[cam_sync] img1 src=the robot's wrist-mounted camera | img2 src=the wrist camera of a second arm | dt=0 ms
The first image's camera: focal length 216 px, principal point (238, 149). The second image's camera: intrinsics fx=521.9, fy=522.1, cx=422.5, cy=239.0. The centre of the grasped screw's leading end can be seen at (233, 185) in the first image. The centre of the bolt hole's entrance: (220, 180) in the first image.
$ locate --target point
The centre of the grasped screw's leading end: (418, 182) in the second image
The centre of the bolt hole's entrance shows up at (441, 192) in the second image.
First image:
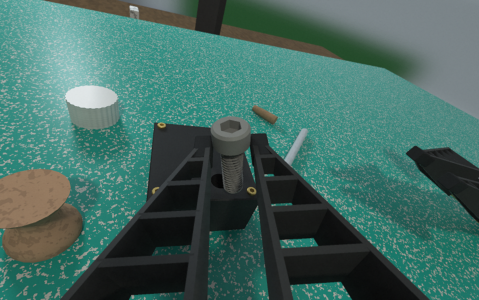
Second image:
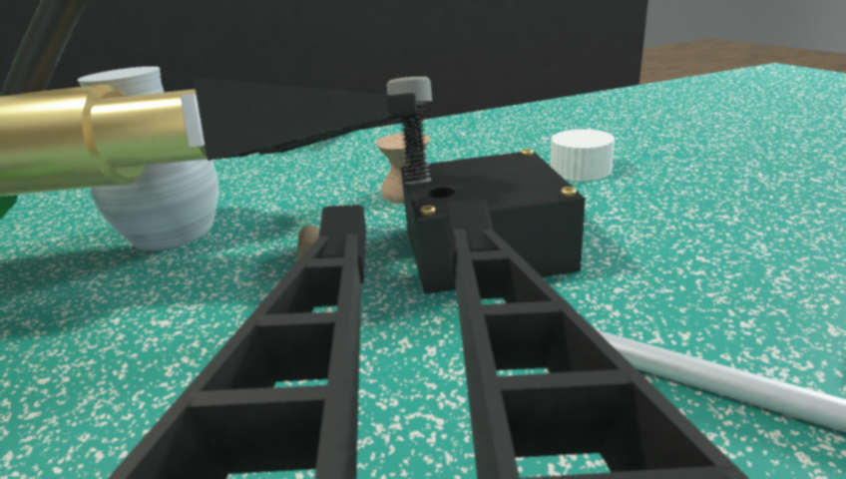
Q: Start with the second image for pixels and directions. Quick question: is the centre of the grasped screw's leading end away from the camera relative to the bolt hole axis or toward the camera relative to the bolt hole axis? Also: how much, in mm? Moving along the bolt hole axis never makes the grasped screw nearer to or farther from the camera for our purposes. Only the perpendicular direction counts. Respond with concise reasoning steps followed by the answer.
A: The second image: tip at (418, 182), bolt hole at (441, 192)
The first image: tip at (233, 185), bolt hole at (220, 180)
Let g be the gap along the axis, d the offset away from the second image's camera, and s the offset to the right in the second image
s ≈ -10.0 mm
In the second image it looks 5.4 mm out along the axis: 0.92 g + 0.38 d + 0.01 s = 5.4
In the first image it looks 8.3 mm across the axis (right is positive): -0.96 d - 0.28 s = 8.3
Solving: g = 8.3 mm, d = -5.7 mm
=> toward, 5.7 mm
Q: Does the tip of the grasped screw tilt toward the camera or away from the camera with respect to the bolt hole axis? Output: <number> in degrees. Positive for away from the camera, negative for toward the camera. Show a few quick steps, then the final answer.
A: If it were straight, the grasped screw would be seen about 69° from end-on
It's seen about 85° from end-on
Its top leans 85 - 69 = 16° away from the camera, so its tip points toward the camera
=> -16
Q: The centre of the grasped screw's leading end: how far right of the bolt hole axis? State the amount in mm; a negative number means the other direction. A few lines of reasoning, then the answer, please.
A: Tip at (418, 182), bolt hole at (441, 192)
Gap along the axis ≈ 8.3 mm
Pushed straight in, it lands at (419, 199)
Its miss has a component of 22.1 px left
Scale that way ≈ 2.21 px/mm
Offset = 22.1 / 2.21 = 10.0 mm
=> -10.0
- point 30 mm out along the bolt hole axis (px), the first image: (231, 146)
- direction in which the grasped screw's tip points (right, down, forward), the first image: [0.01, 0.74, 0.67]
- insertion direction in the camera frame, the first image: [-0.27, 0.74, 0.62]
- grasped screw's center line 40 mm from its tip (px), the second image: (409, 88)
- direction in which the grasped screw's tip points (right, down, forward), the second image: [0.09, 0.98, 0.19]
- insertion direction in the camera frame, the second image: [0.08, 0.88, 0.46]
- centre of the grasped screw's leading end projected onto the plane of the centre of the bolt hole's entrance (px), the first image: (229, 194)
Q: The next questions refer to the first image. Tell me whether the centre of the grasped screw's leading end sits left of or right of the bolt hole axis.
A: right
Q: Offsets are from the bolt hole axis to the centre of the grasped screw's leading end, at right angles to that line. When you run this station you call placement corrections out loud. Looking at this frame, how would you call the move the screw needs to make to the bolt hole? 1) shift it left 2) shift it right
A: 1
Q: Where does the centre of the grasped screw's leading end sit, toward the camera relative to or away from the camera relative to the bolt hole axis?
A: toward
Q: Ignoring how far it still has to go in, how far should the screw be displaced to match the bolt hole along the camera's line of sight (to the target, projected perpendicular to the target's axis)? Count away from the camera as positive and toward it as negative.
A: +7.6 mm
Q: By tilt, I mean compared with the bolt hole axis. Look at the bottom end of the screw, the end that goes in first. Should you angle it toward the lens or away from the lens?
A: toward
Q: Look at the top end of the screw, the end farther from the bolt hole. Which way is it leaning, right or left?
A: Left
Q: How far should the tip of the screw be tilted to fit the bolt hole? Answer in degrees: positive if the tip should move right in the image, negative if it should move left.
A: -15°
